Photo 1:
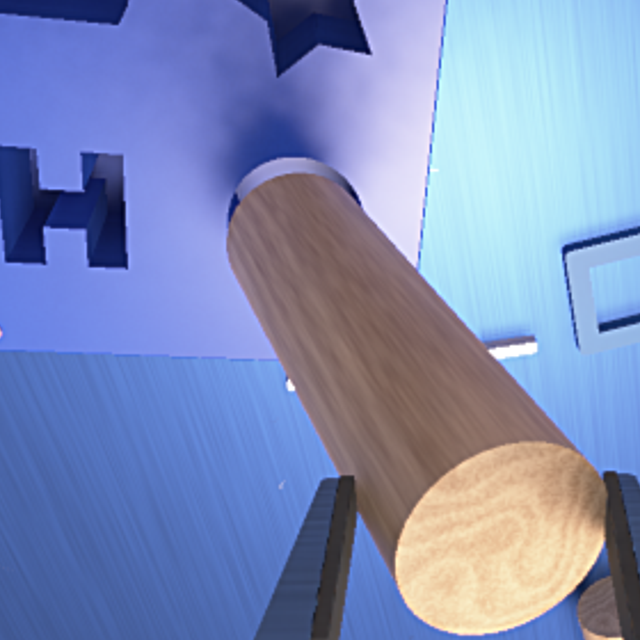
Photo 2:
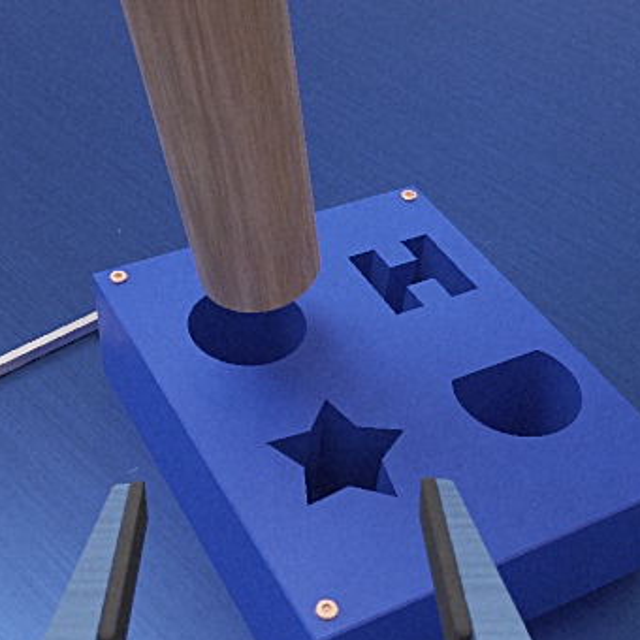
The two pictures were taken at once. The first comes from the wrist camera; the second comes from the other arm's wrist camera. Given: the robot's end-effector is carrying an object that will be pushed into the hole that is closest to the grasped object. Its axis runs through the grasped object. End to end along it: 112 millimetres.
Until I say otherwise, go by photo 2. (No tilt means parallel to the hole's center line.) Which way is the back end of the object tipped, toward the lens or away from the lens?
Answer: Toward the lens

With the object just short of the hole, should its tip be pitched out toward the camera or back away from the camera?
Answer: Out toward the camera

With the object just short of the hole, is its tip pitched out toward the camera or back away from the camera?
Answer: Back away from the camera

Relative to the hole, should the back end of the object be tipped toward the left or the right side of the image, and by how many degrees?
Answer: Toward the right side, 10 degrees

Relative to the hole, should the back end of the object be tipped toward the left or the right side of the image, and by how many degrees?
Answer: Toward the right side, 10 degrees

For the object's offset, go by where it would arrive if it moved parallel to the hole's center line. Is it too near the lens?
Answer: Yes

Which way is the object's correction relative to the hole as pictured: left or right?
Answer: Left
